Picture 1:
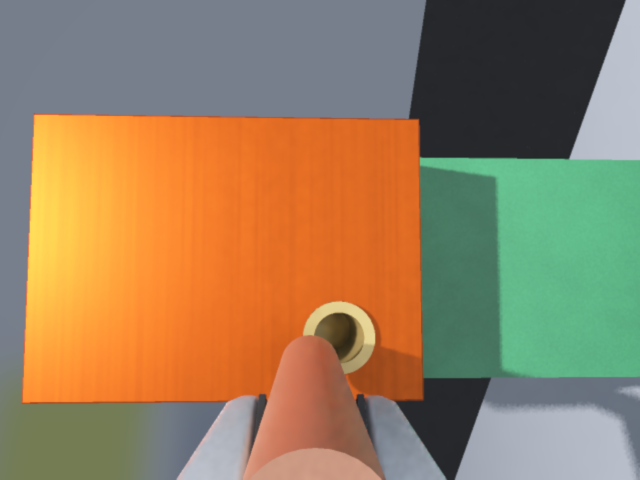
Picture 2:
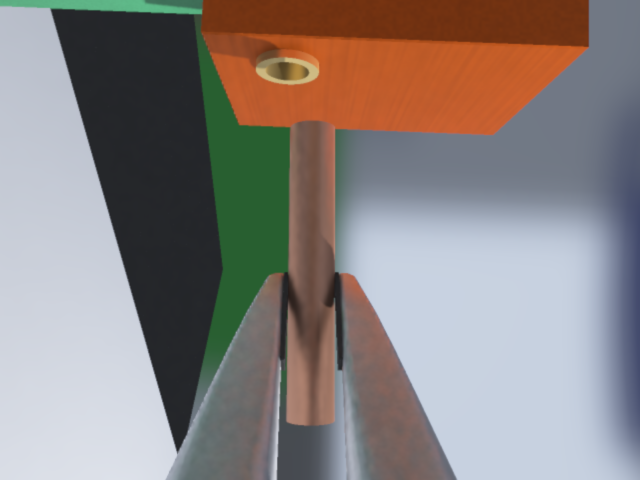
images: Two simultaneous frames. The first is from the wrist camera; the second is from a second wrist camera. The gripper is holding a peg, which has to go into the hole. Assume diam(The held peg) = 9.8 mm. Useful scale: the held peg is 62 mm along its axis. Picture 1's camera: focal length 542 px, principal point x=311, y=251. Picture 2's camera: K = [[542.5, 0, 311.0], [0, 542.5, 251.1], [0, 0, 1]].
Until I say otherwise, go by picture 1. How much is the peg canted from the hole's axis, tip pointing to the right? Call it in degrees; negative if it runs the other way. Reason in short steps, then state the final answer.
Tip at x=309, y=363
50 mm back along its center line: x=313, y=465
If it were straight, that would be at x=334, y=444
The difference has a component of 21.3 px to the left
At about 12.8 px/mm, that's 21.3 / 12.8 = 1.7 mm
Its tail end leans asin(1.7 / 50) = 2° that way, so its tip points to the right
Final answer: 2

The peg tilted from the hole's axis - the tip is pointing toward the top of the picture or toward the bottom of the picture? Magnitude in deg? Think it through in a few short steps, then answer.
Tip at x=309, y=363
50 mm back along its center line: x=313, y=465
If it were straight, that would be at x=334, y=444
The difference has a component of 20.0 px toward the bottom of the picture
At about 13.17 px/mm, that's 20.0 / 13.17 = 1.5 mm
Its tail end leans asin(1.5 / 50) = 2° that way, so its tip points toward the top of the picture
Final answer: 2 deg up

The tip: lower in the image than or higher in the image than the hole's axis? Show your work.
Tip at x=309, y=363, hole at x=339, y=337
Gap along the axis ≈ 14.0 mm
Pushed straight in, it lands at x=307, y=354
Its miss has a component of 16.9 px toward the bottom of the picture
Scale that way ≈ 5.16 px/mm
Offset = 16.9 / 5.16 = 3.3 mm
Final answer: lower
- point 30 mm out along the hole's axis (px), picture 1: x=358, y=354
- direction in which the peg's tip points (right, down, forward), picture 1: [-0.01, 0.05, 1.00]
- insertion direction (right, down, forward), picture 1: [-0.04, 0.08, 1.00]
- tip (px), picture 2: x=312, y=128
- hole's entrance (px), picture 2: x=287, y=71
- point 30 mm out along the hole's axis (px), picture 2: x=281, y=202
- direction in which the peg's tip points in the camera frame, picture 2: [0.01, -0.99, 0.12]
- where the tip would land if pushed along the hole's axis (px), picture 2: x=315, y=66

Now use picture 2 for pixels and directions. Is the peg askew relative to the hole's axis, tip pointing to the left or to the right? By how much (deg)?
2 deg left

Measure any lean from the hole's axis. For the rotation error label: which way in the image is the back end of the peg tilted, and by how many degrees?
Right, 2°

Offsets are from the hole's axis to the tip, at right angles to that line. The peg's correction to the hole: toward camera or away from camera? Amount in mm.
Away from camera, 3.5 mm.

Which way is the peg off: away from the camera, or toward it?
toward

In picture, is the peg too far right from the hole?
Yes
